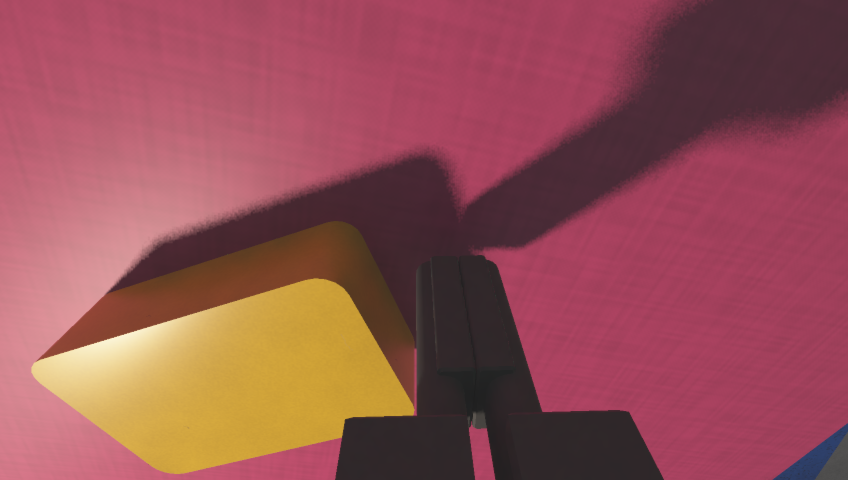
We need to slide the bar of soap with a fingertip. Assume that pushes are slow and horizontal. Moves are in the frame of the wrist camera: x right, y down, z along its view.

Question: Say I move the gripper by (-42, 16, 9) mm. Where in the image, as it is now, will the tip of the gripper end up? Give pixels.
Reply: (313, 334)

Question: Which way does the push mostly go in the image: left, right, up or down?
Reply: left

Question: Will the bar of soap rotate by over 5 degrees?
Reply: No.
